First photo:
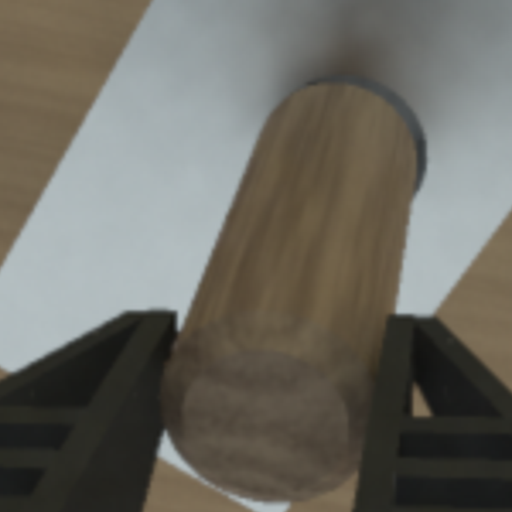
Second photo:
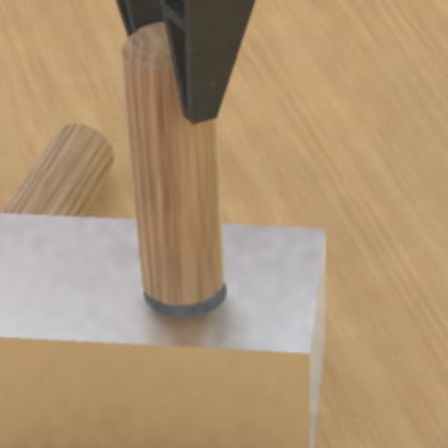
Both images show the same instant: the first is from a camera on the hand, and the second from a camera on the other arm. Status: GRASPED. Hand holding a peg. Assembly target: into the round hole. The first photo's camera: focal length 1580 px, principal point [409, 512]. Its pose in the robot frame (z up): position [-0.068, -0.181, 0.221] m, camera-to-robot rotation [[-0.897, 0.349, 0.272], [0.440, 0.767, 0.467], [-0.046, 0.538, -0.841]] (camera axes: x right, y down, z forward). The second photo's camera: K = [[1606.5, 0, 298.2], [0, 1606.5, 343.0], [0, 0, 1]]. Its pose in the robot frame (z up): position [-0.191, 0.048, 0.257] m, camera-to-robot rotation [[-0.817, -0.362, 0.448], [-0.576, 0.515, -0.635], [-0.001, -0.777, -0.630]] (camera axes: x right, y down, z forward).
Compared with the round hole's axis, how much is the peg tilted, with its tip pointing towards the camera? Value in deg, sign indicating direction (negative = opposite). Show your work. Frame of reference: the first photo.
If it were straight, the peg would be seen about 21° from end-on
It's seen about 21° from end-on
Its rear end leans 21 - 21 = 0°
Final answer: 0
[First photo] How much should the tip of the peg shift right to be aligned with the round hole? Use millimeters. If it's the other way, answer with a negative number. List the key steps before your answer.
Tip at [338, 155], round hole at [346, 155]
Gap along the axis ≈ 0.2 mm
Pushed straight in, it lands at [338, 154]
Its miss has a component of 8.0 px left
Scale that way ≈ 10.24 px/mm
Offset = 8.0 / 10.24 = 0.8 mm
Final answer: 0.8
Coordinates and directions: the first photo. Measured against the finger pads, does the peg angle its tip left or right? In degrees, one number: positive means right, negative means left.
1
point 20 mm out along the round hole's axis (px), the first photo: [328, 234]
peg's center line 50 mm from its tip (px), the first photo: [271, 402]
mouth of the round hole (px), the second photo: [185, 291]
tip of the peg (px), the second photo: [183, 288]
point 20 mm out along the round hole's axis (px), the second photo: [180, 204]
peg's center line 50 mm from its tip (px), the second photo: [167, 54]
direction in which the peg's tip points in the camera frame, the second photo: [0.01, 0.78, 0.62]
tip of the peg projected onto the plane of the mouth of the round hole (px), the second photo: [183, 289]
